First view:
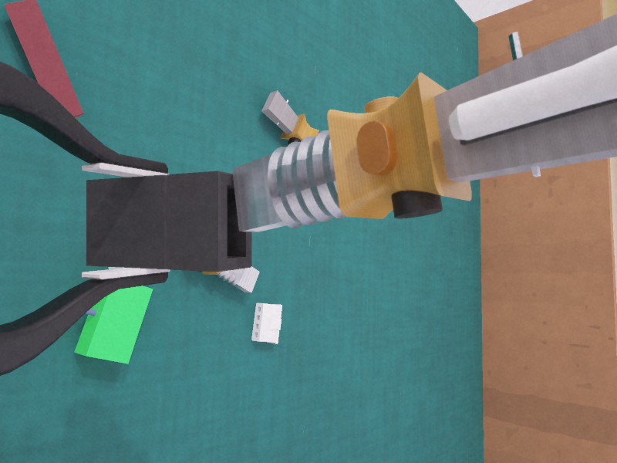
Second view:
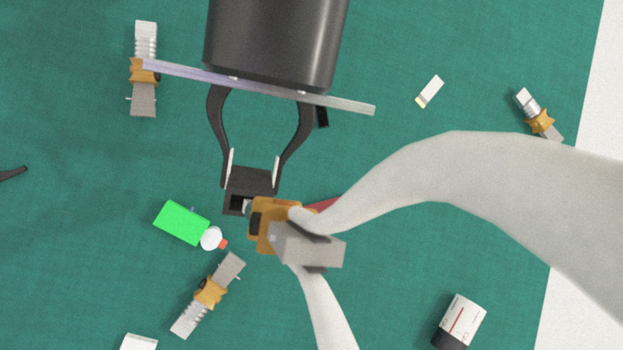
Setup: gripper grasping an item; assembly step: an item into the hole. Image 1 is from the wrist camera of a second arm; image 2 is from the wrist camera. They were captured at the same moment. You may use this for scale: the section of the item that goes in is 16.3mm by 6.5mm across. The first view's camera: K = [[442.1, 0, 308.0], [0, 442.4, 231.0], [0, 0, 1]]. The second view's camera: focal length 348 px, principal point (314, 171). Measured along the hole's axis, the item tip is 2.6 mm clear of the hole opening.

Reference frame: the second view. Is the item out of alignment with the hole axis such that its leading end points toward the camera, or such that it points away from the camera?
Away

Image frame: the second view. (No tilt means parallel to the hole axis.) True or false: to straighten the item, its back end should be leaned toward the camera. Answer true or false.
false

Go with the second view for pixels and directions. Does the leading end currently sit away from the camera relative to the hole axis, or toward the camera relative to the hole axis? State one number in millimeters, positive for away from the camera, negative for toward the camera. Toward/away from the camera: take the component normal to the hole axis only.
0.3

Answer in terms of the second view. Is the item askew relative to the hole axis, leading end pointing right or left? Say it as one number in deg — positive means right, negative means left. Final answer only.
-11
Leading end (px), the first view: (244, 201)
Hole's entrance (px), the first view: (237, 222)
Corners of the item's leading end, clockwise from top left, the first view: (232, 170), (249, 173), (256, 230), (238, 230)
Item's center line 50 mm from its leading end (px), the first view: (426, 146)
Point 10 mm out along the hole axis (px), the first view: (270, 221)
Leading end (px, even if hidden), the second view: (258, 206)
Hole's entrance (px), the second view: (248, 204)
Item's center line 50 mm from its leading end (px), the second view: (285, 228)
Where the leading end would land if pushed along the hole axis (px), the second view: (258, 205)
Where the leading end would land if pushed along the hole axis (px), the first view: (236, 201)
